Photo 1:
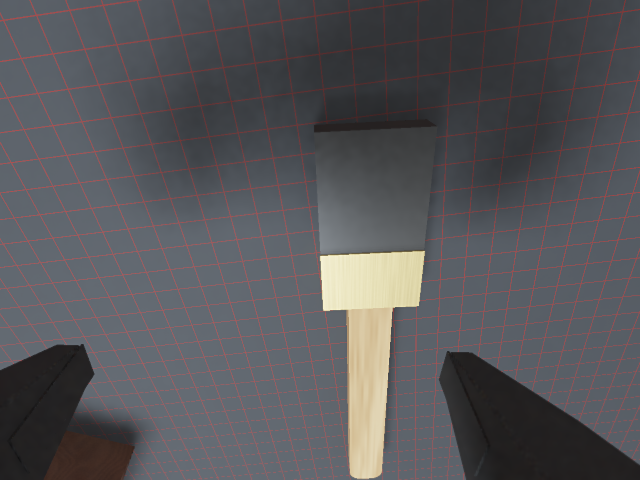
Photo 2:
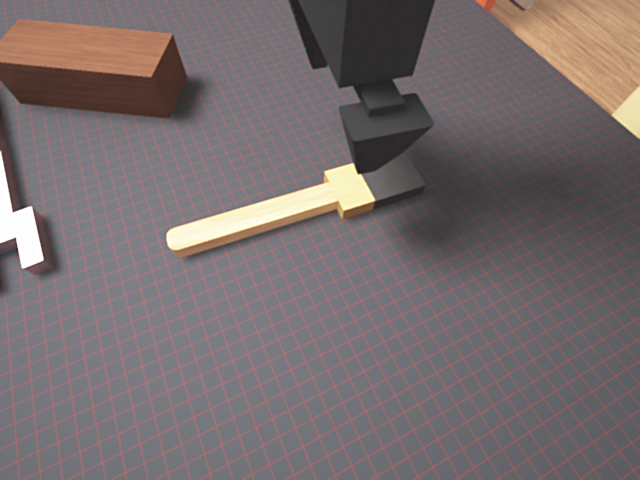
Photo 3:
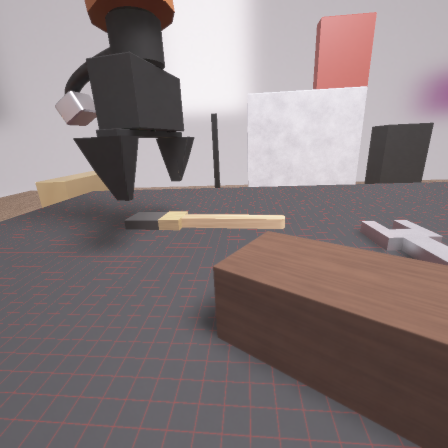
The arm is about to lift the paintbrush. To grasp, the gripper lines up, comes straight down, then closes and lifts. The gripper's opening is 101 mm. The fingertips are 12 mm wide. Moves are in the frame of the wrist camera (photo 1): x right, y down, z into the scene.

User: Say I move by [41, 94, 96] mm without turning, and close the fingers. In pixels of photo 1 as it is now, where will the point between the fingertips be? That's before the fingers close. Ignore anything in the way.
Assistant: [367, 474]

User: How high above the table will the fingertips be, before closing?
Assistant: 16 mm

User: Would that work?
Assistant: No.
